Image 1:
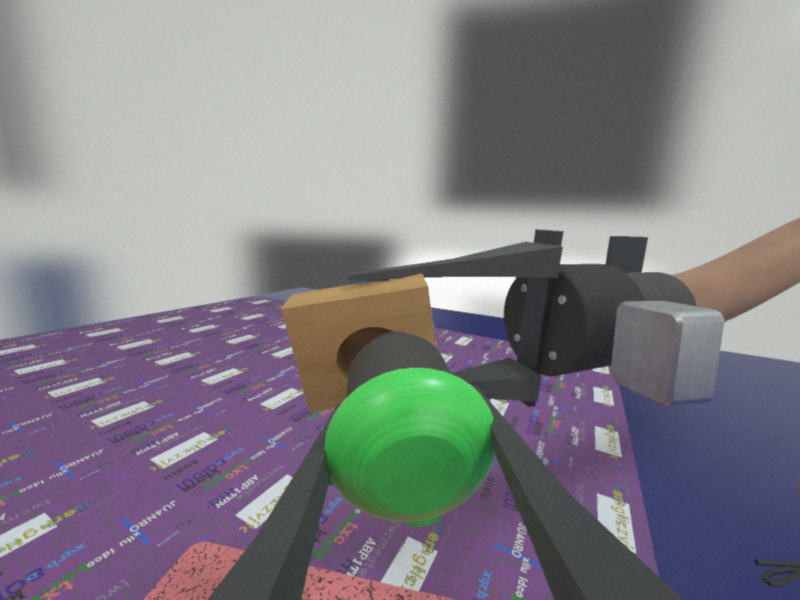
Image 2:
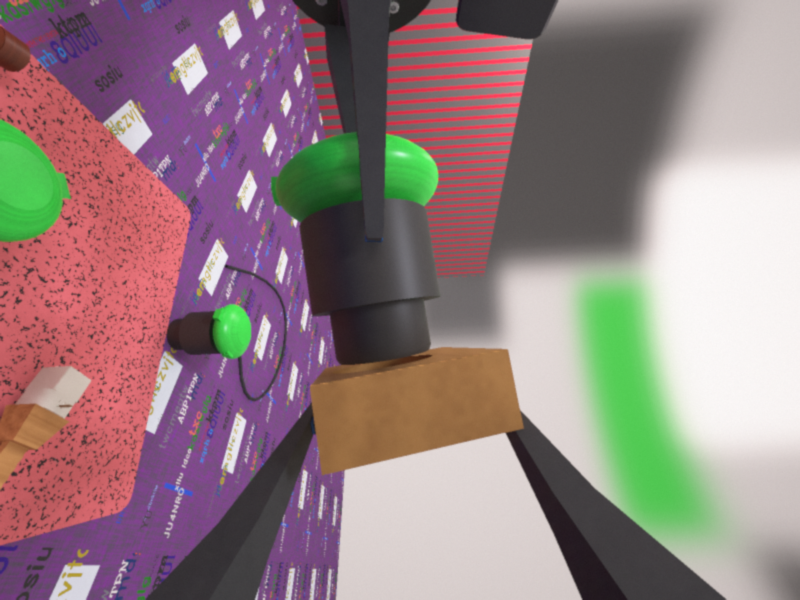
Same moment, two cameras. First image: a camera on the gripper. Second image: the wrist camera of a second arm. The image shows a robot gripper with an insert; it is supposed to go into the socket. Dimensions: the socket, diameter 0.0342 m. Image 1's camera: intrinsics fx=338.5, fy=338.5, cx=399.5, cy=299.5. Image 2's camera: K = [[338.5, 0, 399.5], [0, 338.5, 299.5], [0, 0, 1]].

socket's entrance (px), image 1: (374, 361)
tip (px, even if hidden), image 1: (394, 361)
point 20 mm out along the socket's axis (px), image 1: (373, 385)
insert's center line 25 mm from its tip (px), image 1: (400, 392)
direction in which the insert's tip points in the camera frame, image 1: [-0.11, -0.30, 0.95]
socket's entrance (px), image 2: (382, 363)
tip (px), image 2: (384, 355)
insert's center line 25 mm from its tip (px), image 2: (372, 277)
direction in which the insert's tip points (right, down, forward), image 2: [0.16, 0.99, -0.06]
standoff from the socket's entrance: 3 mm
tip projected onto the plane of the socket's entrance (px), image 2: (386, 365)
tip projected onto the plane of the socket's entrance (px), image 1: (394, 357)
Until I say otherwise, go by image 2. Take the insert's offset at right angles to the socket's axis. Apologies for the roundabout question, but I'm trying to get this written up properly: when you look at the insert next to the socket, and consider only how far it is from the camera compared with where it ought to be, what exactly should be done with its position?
Move it farther from the camera
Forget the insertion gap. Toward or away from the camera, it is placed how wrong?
Too much toward the camera
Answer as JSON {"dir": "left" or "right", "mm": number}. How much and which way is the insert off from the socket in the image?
{"dir": "right", "mm": 1}
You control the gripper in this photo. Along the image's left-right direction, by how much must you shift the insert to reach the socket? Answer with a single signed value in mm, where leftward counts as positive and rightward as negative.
+1 mm
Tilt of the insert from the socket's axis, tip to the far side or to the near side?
far side
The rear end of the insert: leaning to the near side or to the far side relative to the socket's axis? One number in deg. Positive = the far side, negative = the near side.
-3
